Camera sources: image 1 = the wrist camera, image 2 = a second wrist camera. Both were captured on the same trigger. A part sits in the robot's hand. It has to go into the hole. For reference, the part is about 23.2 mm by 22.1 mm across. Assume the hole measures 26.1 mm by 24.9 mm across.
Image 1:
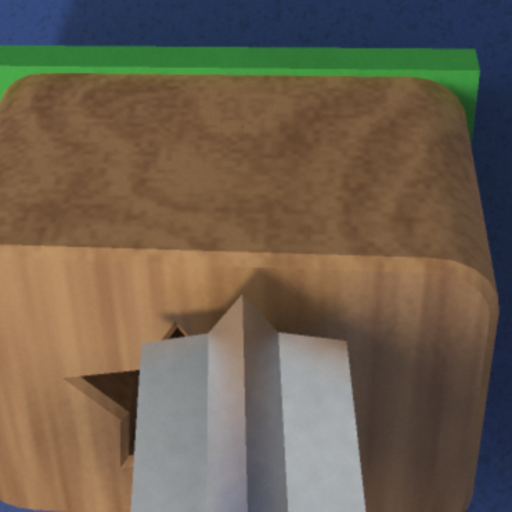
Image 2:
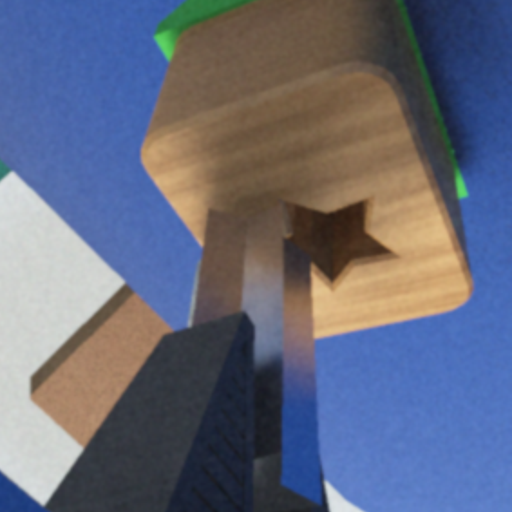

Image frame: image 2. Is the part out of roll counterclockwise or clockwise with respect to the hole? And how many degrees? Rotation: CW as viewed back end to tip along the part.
clockwise, 1°

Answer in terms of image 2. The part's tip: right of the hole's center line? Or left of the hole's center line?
left

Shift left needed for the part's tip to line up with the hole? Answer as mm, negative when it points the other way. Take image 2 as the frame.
-15.6

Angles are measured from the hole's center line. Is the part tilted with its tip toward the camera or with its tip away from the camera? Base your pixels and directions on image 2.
It's tilted 7° with its tip away from the camera.

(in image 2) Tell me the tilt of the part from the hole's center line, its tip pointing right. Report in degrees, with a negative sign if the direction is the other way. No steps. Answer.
-3

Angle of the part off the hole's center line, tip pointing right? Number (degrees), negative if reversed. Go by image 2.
-3

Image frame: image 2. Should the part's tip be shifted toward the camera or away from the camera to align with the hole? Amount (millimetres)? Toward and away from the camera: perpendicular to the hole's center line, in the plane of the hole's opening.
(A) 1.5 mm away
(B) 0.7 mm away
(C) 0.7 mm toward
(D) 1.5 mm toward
A

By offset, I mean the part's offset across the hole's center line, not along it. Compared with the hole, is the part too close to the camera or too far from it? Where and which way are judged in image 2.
Too close
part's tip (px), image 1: [243, 362]
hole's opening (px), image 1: [183, 409]
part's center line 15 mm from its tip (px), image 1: [246, 481]
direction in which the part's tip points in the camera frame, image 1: [0.02, -0.64, 0.77]
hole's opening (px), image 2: [329, 243]
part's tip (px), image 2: [251, 245]
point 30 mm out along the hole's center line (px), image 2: [326, 366]
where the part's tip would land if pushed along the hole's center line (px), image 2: [253, 232]
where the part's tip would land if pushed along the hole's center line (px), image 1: [245, 338]

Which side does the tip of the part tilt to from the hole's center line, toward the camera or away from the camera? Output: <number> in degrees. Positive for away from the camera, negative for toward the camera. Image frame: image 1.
-5

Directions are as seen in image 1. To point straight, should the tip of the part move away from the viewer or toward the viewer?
away

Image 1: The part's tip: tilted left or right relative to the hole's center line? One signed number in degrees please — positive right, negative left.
-5

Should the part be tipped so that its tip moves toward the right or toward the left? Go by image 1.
Its tip should move toward the right.
